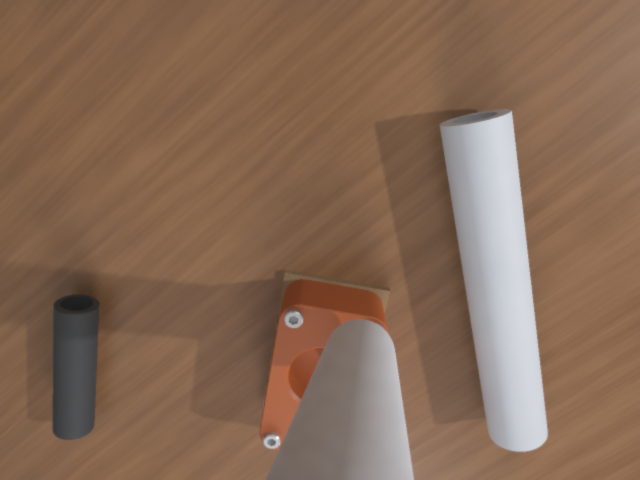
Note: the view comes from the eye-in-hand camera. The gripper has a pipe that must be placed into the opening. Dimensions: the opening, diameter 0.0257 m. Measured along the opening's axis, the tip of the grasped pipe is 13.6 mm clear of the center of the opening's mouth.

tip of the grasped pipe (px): (360, 353)
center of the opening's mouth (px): (321, 379)
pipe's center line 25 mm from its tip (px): (356, 376)
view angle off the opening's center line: 35°
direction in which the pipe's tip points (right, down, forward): [0.12, -0.02, 0.99]
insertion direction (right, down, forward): [0.03, -0.32, 0.95]
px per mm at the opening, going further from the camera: 2.3
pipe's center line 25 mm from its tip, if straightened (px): (364, 400)
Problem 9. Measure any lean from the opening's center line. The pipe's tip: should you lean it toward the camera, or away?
toward
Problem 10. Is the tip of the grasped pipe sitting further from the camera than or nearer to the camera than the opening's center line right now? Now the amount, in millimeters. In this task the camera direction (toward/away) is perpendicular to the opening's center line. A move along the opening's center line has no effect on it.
19.4 mm nearer
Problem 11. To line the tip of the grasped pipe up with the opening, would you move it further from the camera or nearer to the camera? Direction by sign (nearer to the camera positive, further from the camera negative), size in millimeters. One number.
-19.4
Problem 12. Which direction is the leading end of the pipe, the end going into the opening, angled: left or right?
right
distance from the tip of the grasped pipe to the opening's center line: 23.7 mm
